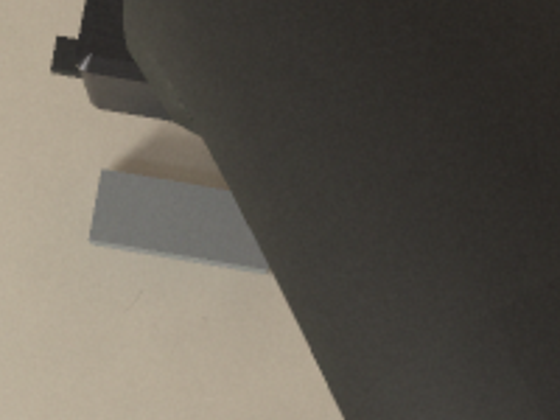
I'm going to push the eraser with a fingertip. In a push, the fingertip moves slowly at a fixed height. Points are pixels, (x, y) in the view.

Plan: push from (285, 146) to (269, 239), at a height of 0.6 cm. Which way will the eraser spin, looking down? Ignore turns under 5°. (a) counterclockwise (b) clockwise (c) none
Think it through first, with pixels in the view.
In the view, it goes mostly down.
The center of mass is at (185, 222).
The push's line passes right of the center of mass.
Pushing down, right of the center of mass, turns it clockwise.
Answer: b
